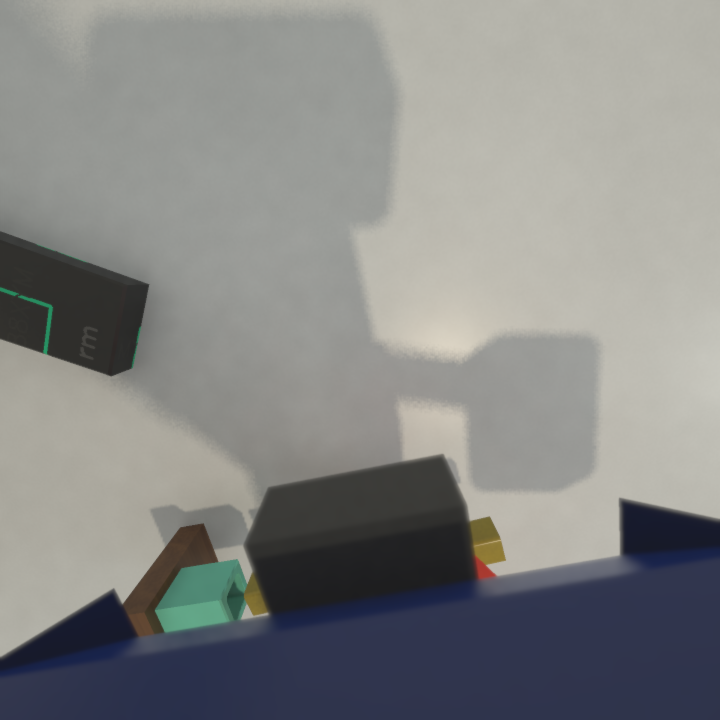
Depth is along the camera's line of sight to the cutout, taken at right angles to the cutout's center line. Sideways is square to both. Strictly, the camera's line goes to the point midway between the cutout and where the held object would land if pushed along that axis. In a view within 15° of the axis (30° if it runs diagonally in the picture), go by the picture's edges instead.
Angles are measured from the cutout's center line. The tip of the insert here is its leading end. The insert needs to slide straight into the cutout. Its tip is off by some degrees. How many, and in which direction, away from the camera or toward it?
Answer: 4 degrees, away from the camera.
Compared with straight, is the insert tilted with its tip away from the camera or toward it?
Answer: It's tilted with its tip away from the camera.
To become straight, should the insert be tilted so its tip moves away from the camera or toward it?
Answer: It should be tilted so its tip moves toward the camera.
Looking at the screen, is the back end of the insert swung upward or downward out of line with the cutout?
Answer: upward
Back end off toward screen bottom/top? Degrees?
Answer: Toward screen top, 3°
